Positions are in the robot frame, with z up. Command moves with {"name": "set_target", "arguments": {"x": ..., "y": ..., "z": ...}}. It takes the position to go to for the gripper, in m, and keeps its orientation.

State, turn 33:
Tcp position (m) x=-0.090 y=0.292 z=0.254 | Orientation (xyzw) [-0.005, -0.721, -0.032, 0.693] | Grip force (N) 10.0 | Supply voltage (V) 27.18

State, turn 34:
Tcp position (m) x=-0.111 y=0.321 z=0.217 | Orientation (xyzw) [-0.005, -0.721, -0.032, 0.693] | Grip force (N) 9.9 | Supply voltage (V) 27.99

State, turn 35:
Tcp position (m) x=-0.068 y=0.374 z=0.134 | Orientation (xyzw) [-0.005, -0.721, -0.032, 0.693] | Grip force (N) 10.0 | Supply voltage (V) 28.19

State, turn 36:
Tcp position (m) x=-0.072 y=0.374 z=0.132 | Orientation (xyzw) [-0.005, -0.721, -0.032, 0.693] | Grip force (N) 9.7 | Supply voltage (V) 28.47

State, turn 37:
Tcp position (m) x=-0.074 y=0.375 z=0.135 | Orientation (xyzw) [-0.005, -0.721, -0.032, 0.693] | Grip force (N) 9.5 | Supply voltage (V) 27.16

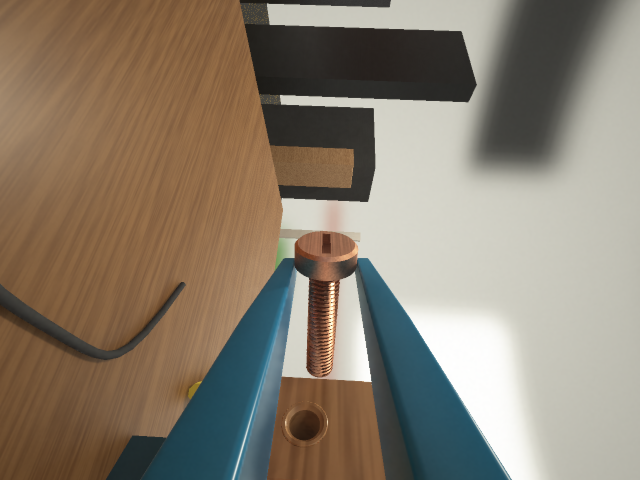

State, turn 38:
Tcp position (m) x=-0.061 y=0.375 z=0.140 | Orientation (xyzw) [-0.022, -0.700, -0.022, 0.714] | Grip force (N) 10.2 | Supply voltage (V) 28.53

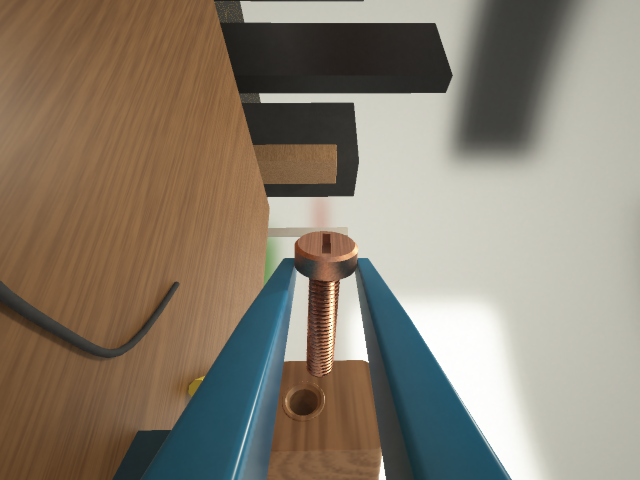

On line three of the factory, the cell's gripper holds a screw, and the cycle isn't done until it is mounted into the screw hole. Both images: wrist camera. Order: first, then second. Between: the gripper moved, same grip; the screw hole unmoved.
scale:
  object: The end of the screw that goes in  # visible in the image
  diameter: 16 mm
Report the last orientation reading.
[-0.022, -0.700, -0.022, 0.714]
